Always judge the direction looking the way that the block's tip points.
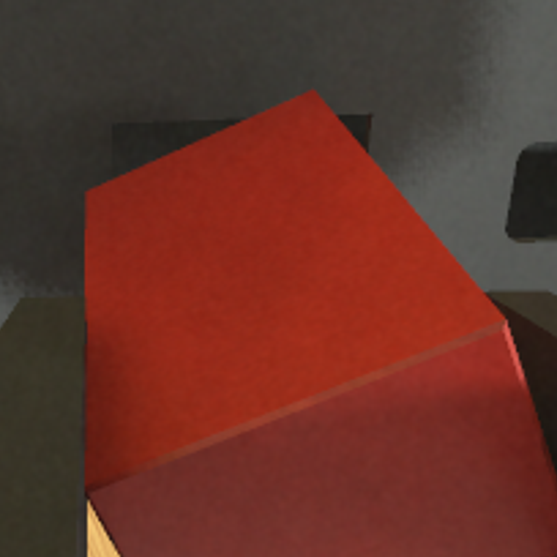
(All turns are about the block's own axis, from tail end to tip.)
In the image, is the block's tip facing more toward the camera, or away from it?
Away
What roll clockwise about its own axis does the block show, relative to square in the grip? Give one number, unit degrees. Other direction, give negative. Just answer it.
-24
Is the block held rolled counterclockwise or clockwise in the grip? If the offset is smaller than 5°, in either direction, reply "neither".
Counterclockwise
